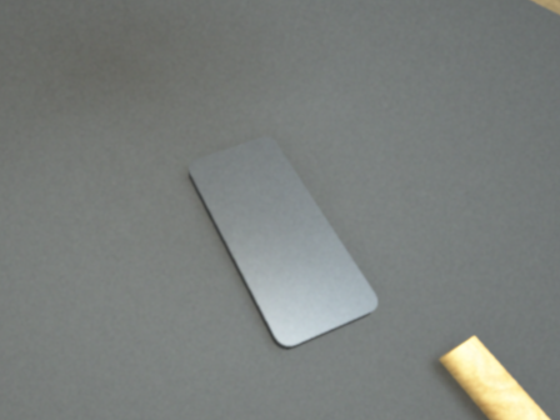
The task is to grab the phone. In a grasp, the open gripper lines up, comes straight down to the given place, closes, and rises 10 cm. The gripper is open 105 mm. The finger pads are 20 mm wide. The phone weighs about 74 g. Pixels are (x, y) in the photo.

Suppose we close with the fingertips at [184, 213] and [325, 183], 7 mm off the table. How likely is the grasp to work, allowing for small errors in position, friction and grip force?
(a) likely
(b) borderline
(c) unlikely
b
